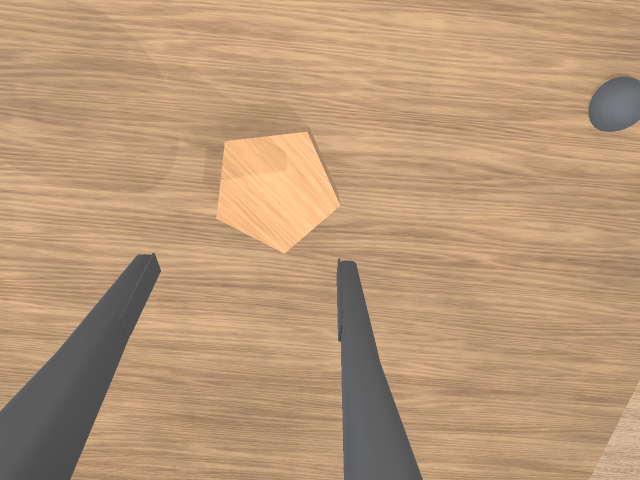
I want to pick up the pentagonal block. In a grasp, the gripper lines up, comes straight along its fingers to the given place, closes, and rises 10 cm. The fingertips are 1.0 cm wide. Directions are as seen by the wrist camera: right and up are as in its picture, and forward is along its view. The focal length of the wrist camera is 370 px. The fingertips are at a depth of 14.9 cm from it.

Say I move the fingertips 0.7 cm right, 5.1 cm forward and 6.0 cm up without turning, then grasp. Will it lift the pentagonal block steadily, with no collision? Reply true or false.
true

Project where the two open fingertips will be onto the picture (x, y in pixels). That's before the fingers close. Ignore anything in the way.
(212, 144) and (346, 149)
